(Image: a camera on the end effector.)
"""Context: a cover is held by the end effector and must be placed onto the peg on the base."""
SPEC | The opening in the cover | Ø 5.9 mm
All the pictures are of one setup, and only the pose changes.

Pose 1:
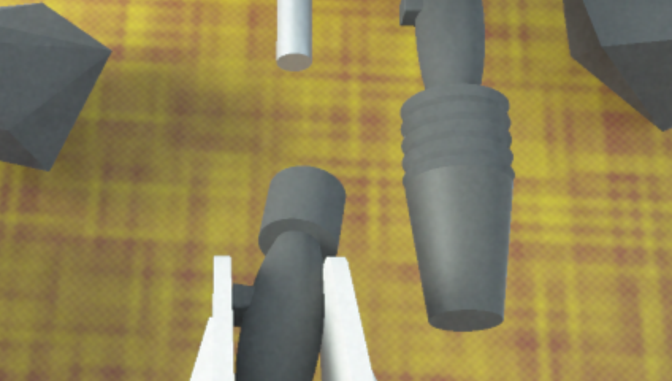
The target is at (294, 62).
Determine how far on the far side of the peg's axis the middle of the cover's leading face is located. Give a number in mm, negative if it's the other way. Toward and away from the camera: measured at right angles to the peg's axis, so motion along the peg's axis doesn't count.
-2.3
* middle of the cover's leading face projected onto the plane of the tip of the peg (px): (308, 54)
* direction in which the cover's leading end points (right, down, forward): [0.20, -0.74, 0.64]

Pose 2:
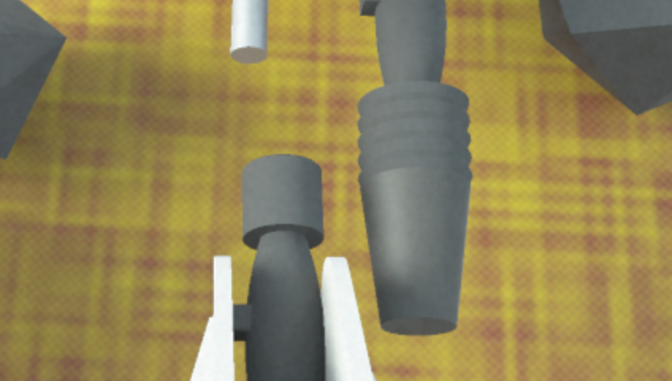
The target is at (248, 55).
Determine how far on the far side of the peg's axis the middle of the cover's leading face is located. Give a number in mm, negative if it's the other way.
-3.6
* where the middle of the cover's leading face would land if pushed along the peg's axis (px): (284, 44)
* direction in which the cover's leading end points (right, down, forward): [0.01, -0.92, 0.38]

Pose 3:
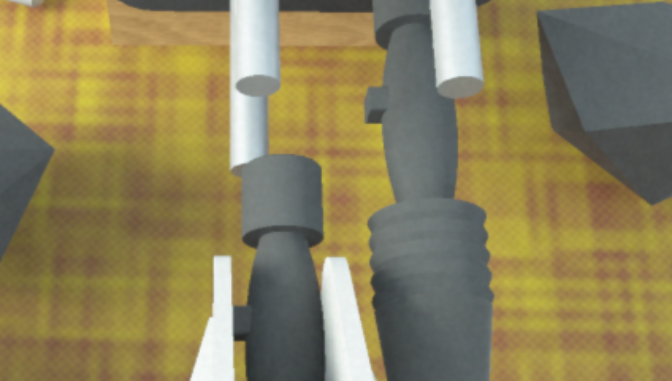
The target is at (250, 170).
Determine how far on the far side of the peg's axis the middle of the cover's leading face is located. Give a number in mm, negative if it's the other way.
-1.2
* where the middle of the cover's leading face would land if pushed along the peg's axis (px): (281, 166)
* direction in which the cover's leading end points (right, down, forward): [0.01, -0.94, 0.34]

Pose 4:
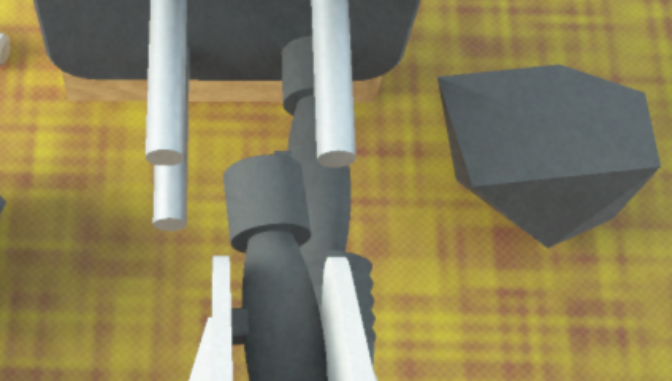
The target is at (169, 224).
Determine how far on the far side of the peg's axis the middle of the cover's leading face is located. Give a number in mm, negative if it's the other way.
-24.5
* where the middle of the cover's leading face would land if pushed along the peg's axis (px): (262, 157)
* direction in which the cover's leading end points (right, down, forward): [-0.09, -0.92, 0.39]

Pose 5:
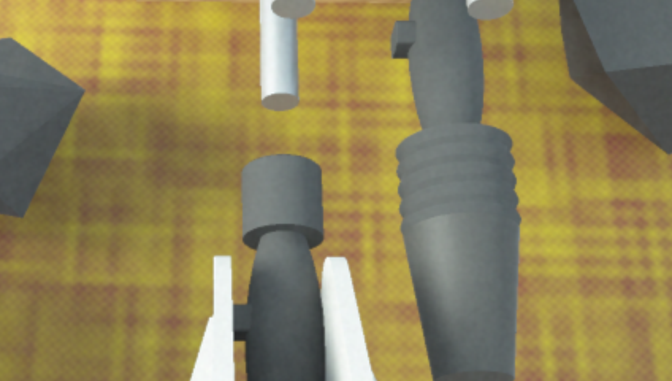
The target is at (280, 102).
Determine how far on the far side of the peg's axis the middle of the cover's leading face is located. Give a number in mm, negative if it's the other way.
0.0
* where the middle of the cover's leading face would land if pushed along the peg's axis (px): (280, 102)
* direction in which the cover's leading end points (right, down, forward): [0.01, -0.92, 0.38]
